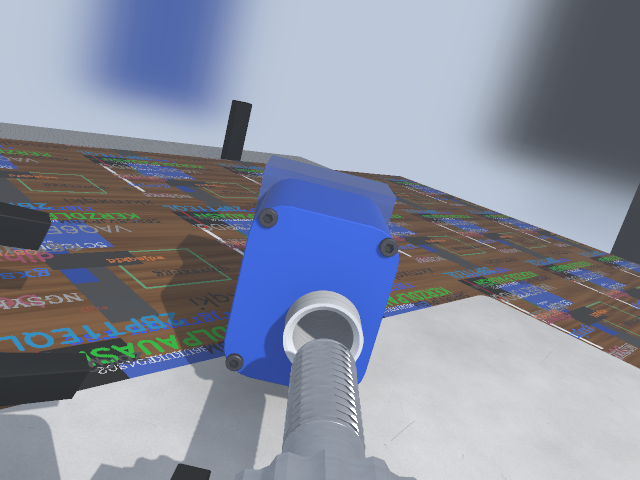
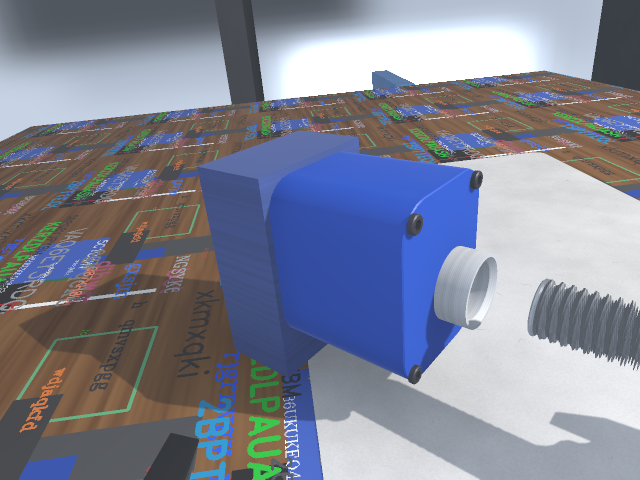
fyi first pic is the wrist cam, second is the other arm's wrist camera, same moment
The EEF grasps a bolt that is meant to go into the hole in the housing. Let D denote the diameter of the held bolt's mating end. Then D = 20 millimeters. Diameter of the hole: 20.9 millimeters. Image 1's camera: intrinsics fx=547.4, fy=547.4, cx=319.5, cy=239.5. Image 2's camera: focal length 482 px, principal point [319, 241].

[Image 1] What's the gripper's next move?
It's lined up and straight, so slide it straight in.
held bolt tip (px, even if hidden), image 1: [323, 366]
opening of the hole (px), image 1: [323, 340]
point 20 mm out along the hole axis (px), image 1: [323, 370]
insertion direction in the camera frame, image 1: [0.00, -0.28, 0.96]
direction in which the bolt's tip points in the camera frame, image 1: [0.01, -0.28, 0.96]
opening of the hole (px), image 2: [482, 291]
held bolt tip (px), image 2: [537, 306]
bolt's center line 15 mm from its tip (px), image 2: [588, 321]
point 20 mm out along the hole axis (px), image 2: [543, 309]
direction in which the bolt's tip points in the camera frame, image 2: [-0.76, -0.22, 0.61]
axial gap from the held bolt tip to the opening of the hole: 18.2 mm
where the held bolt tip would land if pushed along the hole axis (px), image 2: [482, 290]
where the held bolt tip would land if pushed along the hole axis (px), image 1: [323, 339]
